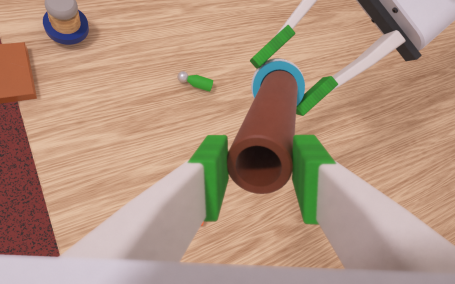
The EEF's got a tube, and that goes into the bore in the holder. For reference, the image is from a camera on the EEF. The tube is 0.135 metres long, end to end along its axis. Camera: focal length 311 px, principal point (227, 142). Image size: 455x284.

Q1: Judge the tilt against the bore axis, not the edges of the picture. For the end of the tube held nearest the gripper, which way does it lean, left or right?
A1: left
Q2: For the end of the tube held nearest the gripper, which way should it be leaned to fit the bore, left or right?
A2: right
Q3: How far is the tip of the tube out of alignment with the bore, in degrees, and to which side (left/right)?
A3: 7 degrees, right
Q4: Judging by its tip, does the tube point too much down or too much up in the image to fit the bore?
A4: up
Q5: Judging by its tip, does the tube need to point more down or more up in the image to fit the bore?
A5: down
